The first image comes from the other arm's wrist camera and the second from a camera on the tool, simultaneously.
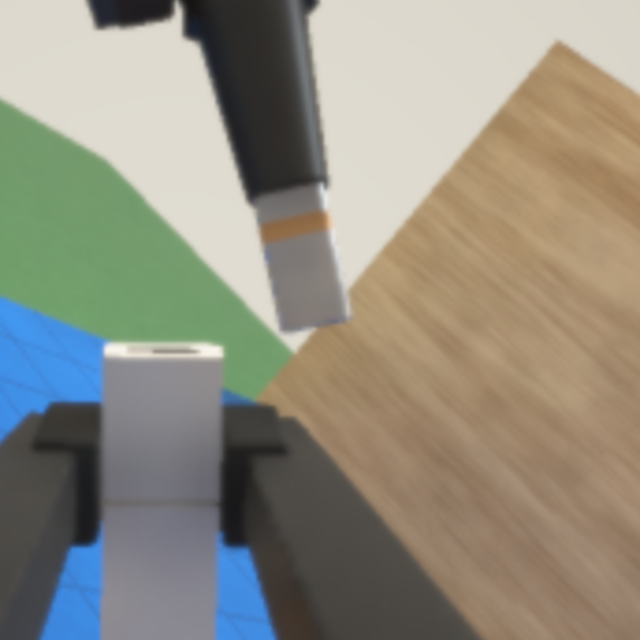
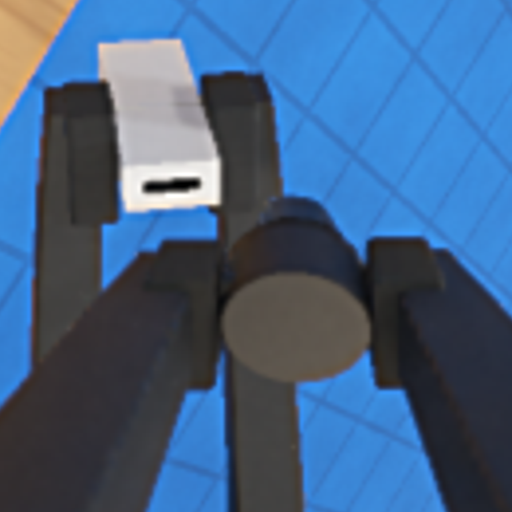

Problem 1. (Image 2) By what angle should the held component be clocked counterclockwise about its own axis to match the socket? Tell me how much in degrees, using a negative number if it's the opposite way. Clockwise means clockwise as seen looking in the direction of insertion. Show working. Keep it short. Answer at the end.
Across its tip, its midline runs from (268, 203) to (322, 210)
Matched to the socket, that would run from (267, 206) to (322, 206)
So it's rolled about 7° clockwise
=> 7
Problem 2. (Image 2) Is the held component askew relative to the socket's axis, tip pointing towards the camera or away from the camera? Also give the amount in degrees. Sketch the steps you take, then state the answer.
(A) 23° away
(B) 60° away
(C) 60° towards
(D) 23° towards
If it were straight, the held component would be seen about 35° from end-on
It's seen about 12° from end-on
Its rear end leans 35 - 12 = 23° towards the camera, so its tip points away from the camera
=> A
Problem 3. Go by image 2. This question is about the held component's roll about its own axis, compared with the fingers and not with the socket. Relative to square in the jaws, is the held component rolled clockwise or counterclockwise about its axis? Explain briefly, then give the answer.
Across its tip, its midline runs from (268, 203) to (322, 210)
Square in the fingers, that would run from (267, 206) to (322, 206)
So it's rolled about 8° clockwise
=> Clockwise
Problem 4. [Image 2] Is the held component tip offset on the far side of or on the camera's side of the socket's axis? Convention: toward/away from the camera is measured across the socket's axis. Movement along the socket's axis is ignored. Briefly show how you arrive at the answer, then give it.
Image 2: tip at (295, 206), socket at (172, 185)
Image 1: tip at (316, 325), socket at (163, 350)
Let g be the gap along the axis, d the offset away from image 2's camera, and s the offset to the right in image 2
s ≈ 15.7 mm
In image 2 it looks 7.3 mm out along the axis: 0.54 g + 0.84 d - 0.06 s = 7.3
In image 1 it looks 3.1 mm out along the axis: 0.98 g - 0.19 d + 0.05 s = 3.1
Solving: g = 3.8 mm, d = 7.4 mm
=> Far side
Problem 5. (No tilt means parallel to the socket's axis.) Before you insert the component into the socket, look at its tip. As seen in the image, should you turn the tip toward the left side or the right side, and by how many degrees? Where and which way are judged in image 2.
The left side, 6 degrees
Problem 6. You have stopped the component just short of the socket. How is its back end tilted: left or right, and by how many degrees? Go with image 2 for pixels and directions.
Left, 6°
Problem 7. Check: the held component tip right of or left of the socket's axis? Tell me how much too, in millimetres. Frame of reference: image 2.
15.7 mm right
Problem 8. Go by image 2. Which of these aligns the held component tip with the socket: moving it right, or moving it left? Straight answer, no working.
Left
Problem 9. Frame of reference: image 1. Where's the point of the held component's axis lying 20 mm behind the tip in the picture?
(280, 157)
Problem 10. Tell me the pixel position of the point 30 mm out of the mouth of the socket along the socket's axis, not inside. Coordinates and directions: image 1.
(167, 84)
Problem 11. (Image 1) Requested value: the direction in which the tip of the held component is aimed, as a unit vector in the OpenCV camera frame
[0.19, 0.97, -0.16]
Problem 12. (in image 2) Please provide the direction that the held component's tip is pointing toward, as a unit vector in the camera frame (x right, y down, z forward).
[0.01, -0.17, 0.99]
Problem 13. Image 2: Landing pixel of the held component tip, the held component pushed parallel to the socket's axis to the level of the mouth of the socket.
(289, 193)
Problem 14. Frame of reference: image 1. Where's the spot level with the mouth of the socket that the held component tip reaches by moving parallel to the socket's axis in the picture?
(315, 357)
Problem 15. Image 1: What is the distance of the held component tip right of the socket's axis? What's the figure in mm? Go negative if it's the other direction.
17.3
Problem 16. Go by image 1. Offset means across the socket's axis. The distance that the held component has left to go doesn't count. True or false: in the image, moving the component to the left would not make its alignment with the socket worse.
True
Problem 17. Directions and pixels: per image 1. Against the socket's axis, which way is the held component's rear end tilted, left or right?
Left
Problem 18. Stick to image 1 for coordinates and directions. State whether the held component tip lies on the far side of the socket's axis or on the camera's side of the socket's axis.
Camera's side
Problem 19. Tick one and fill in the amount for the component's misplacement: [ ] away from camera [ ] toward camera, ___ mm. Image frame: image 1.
Toward camera, 1.8 mm
